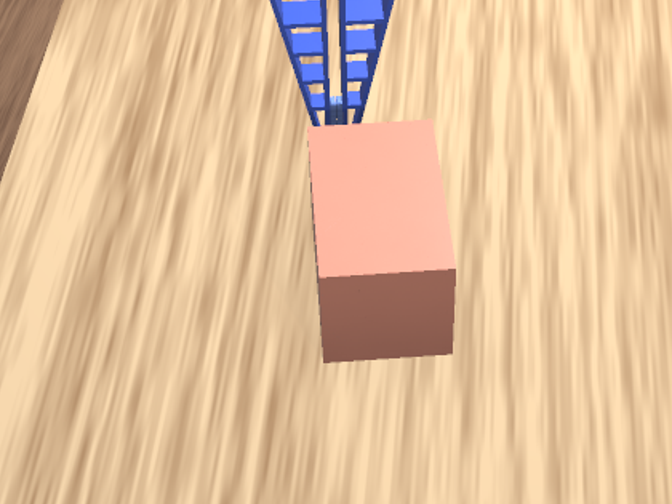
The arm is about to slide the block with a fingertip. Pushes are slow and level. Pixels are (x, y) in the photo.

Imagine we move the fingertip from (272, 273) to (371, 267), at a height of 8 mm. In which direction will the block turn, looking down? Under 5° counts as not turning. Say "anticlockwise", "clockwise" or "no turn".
no turn
